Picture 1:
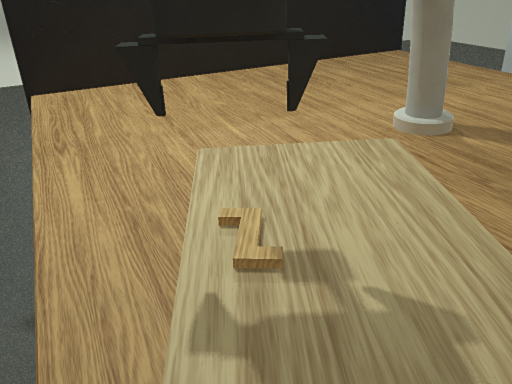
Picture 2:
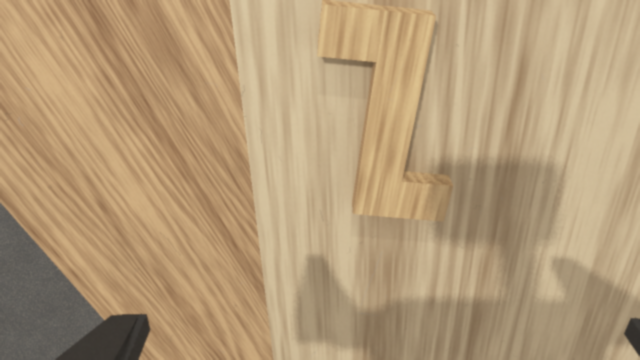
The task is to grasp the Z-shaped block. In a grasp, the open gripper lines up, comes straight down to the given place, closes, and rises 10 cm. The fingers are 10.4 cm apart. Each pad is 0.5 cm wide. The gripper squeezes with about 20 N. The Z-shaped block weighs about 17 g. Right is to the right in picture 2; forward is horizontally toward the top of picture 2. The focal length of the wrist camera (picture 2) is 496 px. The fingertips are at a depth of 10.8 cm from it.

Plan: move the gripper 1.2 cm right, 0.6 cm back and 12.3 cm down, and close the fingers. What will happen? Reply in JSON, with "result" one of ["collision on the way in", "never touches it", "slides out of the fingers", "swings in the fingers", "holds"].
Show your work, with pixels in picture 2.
Open fingertips: (263, 119) and (500, 121)
Their height above the table: 0.2 cm
Way in: clear.
The fingers overlap it by 0.8 cm from their tips.
Width at the pads: 1.9 cm
Once gripped, the pads press on it about 5° from head-on.
Weight: about 17 g
Center of mass: (388, 121), 0.1 cm horizontally from the middle of where it's gripped
The pads can hold that.
Answer: {"result": "holds"}
